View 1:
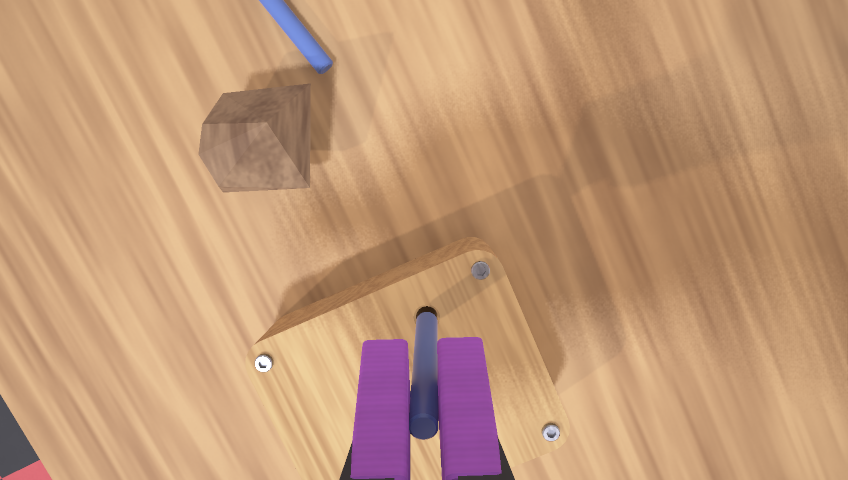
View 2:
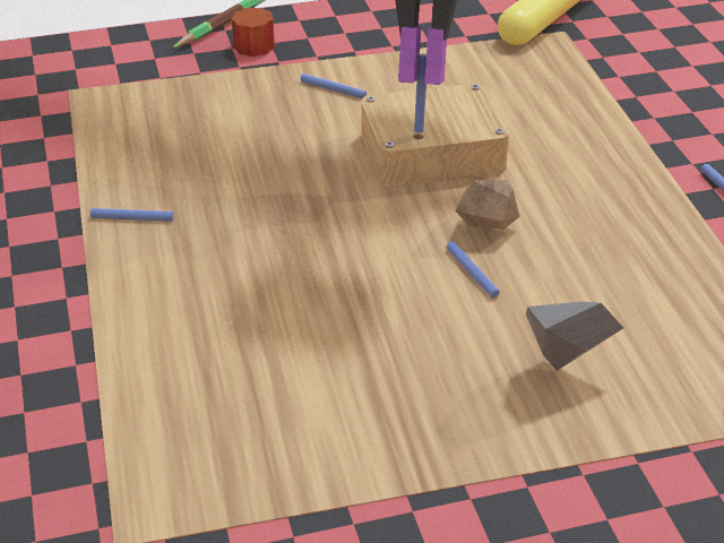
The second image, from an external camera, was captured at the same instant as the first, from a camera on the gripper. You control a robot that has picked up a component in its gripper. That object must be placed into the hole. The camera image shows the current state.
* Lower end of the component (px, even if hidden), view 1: [426, 320]
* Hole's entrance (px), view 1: [426, 317]
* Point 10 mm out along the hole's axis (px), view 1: [426, 329]
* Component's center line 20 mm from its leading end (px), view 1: [425, 360]
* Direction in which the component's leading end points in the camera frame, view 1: [0.02, -0.28, 0.96]
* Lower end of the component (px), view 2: [418, 131]
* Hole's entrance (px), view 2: [418, 136]
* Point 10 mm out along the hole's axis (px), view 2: [419, 120]
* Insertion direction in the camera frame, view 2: [0.00, 0.78, 0.63]
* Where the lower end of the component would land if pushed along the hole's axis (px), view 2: [418, 136]
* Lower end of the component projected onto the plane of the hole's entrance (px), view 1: [426, 317]
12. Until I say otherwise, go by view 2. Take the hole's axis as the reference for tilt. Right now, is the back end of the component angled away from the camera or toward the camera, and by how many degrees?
Away from the camera, 8 degrees
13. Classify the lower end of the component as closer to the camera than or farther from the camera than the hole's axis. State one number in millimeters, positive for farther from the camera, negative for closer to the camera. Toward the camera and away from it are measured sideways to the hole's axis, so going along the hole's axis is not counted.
0
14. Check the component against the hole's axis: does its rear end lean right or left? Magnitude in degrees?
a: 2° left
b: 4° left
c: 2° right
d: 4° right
c
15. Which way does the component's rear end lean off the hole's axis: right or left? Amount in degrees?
2° right
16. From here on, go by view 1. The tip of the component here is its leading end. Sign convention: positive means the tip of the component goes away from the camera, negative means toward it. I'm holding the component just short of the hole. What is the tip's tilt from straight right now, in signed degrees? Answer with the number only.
-8
